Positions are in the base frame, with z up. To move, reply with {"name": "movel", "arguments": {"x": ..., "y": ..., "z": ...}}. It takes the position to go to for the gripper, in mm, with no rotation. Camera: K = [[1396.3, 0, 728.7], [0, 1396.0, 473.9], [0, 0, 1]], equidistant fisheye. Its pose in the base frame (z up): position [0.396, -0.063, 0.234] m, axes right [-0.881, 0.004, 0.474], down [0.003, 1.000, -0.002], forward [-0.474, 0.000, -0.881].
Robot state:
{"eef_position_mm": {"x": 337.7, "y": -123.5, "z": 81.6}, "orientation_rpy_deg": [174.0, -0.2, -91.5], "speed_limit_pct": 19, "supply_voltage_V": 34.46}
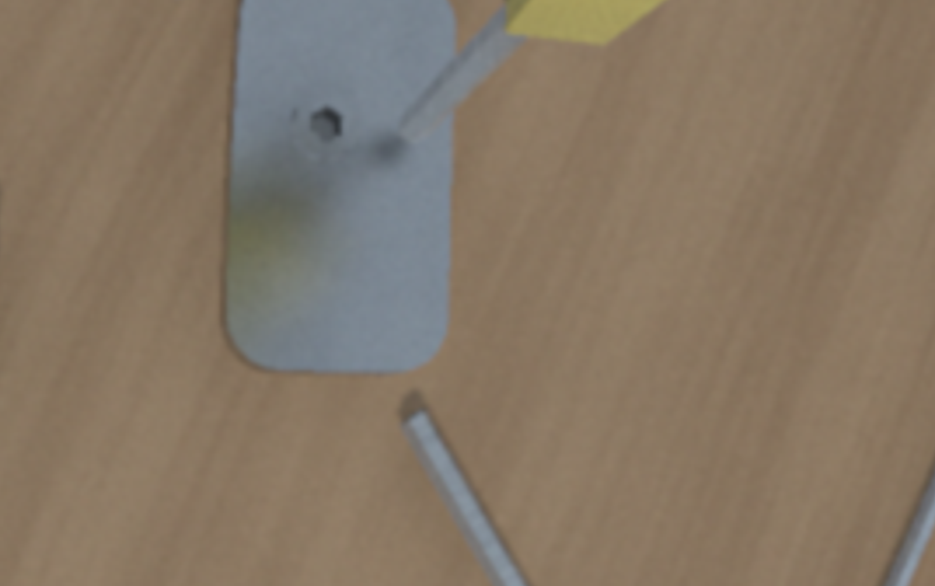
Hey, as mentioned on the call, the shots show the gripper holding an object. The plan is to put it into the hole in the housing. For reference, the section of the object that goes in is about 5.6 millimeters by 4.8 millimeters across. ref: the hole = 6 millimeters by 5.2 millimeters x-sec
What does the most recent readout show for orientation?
[174.0, -0.2, -91.5]
